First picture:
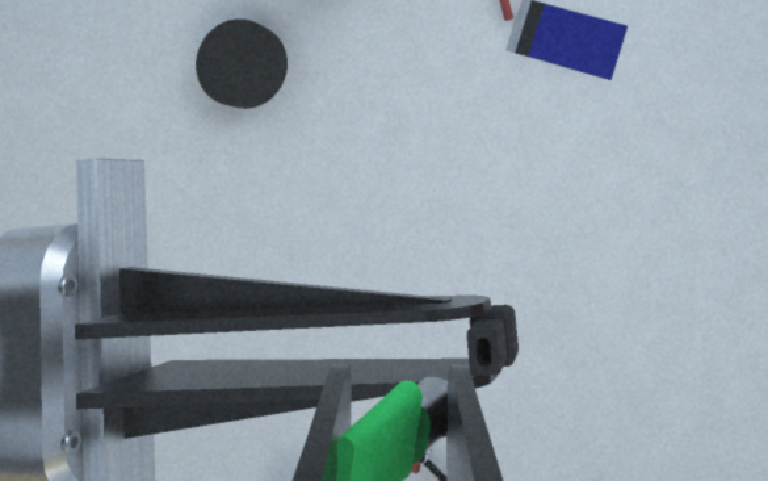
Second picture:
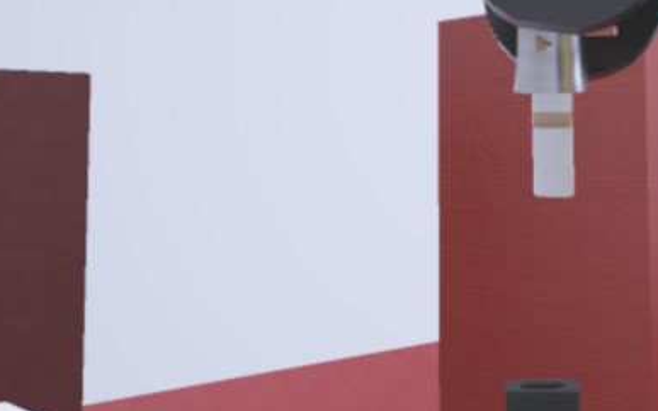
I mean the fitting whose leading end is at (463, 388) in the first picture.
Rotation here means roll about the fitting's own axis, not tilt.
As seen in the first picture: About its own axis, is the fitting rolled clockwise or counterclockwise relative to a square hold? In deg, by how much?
9° clockwise

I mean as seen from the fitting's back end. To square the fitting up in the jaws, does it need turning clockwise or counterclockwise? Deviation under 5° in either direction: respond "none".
counterclockwise
